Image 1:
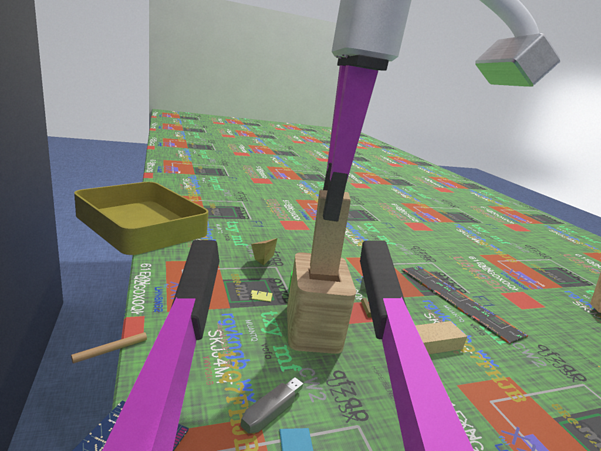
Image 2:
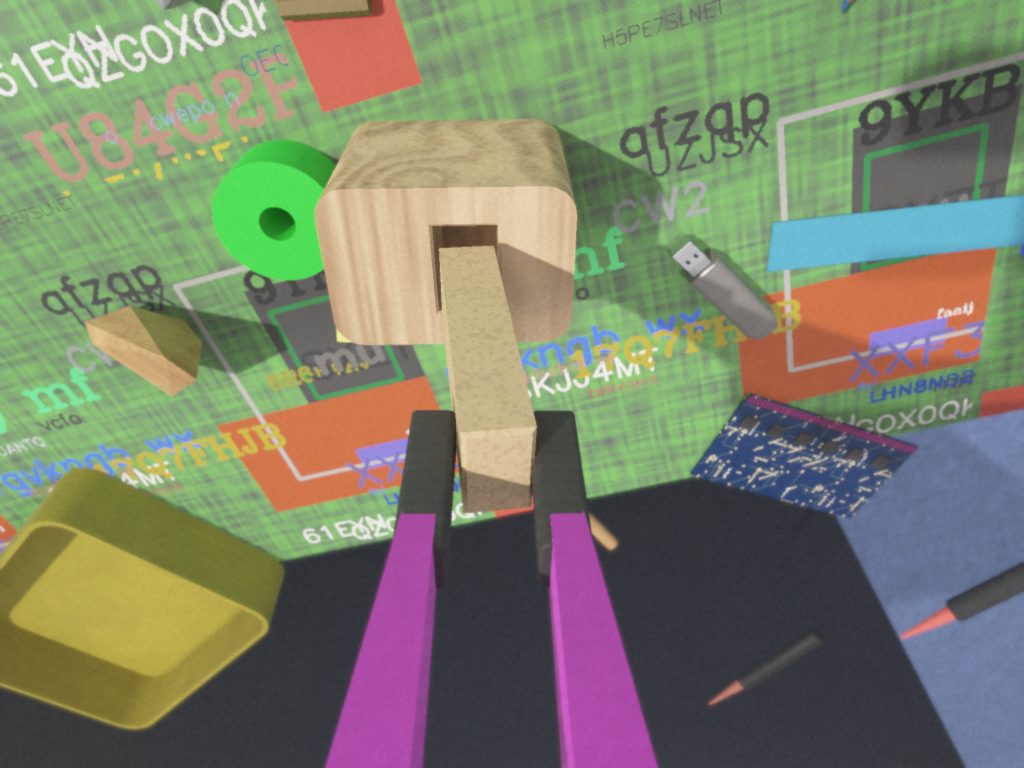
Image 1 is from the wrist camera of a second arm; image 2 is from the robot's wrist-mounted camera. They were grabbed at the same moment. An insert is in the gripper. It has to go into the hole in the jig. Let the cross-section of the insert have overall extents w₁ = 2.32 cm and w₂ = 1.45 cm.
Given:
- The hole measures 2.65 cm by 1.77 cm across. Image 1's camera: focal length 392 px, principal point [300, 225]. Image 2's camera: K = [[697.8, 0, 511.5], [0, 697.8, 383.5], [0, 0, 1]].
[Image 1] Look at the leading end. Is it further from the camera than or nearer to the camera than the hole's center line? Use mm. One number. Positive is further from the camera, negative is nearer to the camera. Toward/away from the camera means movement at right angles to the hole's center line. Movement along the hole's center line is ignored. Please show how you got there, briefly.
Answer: Image 1: leading end at [323, 270], hole at [324, 274]
Image 2: leading end at [467, 283], hole at [467, 270]
Let g be the gap along the axis, d the offset away from image 1's camera, and s the offset to the right in image 1
s ≈ -1.4 mm
In image 1 it looks 3.6 mm out along the axis: 0.88 g + 0.47 d = 3.6
In image 2 it looks 0.2 mm across the axis (right is positive): -1.0 d + 0.09 s = 0.2
Solving: g = 4.3 mm, d = -0.3 mm
=> -0.3
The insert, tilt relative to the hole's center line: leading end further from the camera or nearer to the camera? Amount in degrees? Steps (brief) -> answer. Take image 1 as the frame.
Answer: If it were straight, the insert would be seen about 62° from end-on
It's seen about 55° from end-on
Its tail end leans 62 - 55 = 7° nearer to the camera, so its leading end points further from the camera
=> Further, 7°
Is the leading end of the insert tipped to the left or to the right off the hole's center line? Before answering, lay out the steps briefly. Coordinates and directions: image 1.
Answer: Leading end at [323, 270]
30 mm back along its center line: [327, 240]
If it were straight, that would be at [329, 238]
The difference has a component of 1.1 px to the left
At about 1.21 px/mm, that's 1.1 / 1.21 = 0.9 mm
Its tail end leans asin(0.9 / 30) = 2° that way, so its leading end points to the right
=> Right
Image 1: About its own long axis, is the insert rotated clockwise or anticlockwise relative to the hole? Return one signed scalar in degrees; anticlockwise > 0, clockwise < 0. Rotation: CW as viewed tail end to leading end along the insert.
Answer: -2
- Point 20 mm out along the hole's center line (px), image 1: [328, 254]
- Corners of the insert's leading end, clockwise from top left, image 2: [442, 249], [489, 247], [489, 313], [445, 316]
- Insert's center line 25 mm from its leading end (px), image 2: [475, 336]
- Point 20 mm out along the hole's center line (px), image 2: [464, 307]
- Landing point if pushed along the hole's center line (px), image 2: [467, 275]
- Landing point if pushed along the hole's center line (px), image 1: [322, 274]
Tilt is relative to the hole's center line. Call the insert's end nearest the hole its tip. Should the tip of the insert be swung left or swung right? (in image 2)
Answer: It should be swung right.
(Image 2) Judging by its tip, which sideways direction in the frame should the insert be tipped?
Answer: Right
